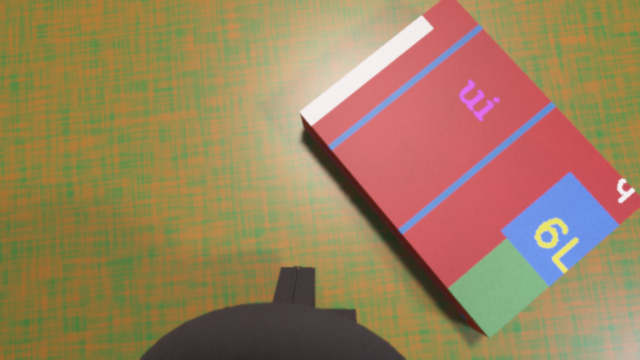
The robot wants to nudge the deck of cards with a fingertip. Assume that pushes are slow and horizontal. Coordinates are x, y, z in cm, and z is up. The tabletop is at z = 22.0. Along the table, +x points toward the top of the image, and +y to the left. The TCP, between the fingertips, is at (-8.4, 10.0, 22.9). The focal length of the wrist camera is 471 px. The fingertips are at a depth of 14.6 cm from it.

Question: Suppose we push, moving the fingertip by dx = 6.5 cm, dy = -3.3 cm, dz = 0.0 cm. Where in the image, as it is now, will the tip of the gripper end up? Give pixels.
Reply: (399, 94)

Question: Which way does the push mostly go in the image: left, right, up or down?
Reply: up

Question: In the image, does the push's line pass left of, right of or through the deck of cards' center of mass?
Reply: Left of it

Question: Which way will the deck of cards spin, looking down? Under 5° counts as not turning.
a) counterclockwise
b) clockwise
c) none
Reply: b

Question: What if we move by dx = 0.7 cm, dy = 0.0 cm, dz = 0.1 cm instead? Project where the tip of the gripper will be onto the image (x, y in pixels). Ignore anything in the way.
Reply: (298, 276)
